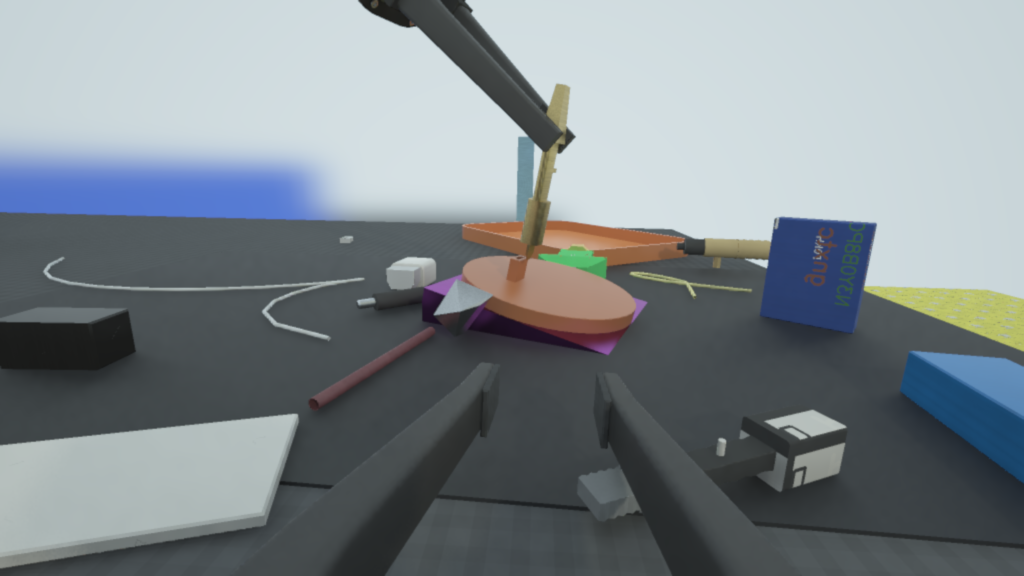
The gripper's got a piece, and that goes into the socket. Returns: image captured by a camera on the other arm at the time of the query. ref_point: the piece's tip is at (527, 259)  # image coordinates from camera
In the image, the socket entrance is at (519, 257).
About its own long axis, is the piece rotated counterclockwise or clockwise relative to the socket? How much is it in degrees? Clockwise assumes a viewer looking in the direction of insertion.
Can't tell exactly from this view: somewhere between 26 degrees clockwise and 7 degrees counterclockwise. A closer look or another angle would help.

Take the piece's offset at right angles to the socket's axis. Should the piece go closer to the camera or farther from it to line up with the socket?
Farther

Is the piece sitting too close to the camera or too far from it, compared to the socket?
Too close

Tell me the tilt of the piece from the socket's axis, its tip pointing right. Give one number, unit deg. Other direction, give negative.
0
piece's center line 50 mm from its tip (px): (545, 172)
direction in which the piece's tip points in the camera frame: [-0.18, 0.93, 0.31]
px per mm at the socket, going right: 1.7
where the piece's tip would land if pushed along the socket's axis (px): (527, 262)
